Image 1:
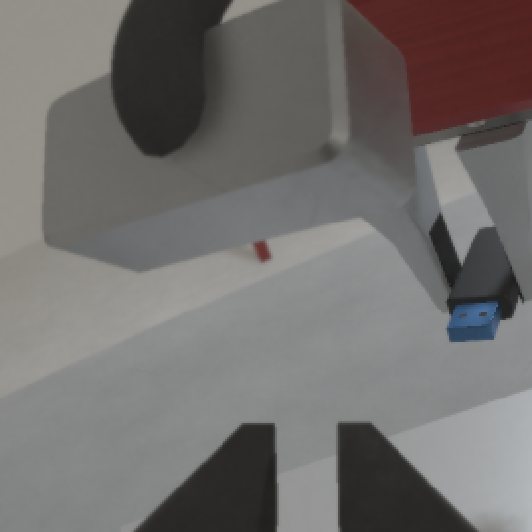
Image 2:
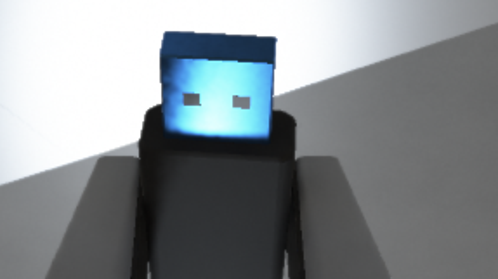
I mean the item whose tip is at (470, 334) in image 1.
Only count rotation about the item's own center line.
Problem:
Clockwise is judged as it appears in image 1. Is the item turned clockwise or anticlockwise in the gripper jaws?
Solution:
clockwise

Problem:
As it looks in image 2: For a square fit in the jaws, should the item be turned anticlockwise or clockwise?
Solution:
anticlockwise

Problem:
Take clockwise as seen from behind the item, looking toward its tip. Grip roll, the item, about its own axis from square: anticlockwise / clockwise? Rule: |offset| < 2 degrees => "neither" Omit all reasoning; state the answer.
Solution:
anticlockwise
